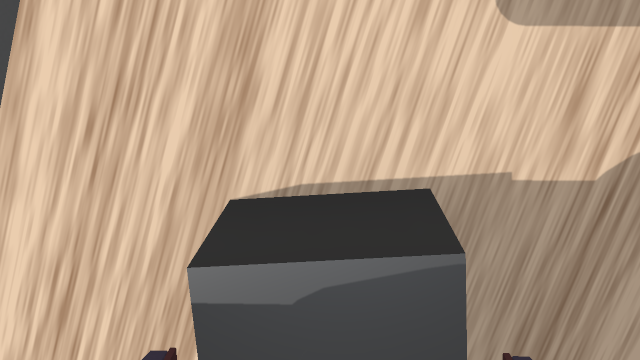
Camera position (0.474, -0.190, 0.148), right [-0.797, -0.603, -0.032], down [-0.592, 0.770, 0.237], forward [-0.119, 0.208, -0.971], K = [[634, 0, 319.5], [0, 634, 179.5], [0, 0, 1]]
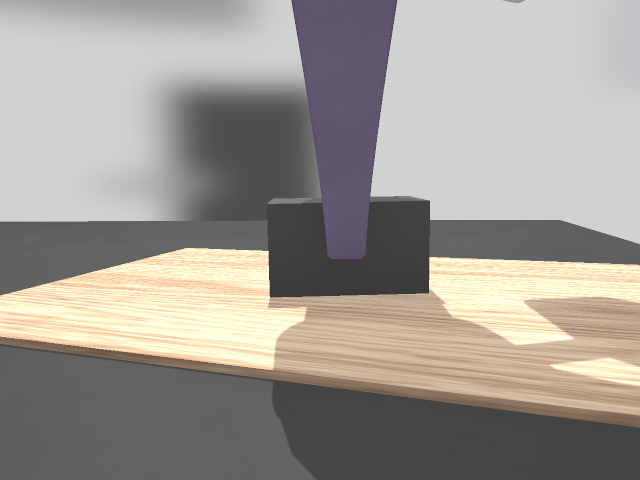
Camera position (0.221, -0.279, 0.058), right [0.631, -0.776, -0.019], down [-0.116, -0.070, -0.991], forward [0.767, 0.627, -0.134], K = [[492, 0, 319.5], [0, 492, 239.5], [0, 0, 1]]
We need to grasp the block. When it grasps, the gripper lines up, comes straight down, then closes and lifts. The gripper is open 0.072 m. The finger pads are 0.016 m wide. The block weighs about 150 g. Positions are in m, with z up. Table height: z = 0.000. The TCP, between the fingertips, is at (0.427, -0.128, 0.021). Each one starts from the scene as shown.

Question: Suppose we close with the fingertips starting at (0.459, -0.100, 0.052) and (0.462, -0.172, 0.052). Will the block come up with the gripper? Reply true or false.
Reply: false

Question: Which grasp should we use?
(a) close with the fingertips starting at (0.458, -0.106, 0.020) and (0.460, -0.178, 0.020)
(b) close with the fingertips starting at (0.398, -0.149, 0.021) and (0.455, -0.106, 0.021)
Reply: (b)
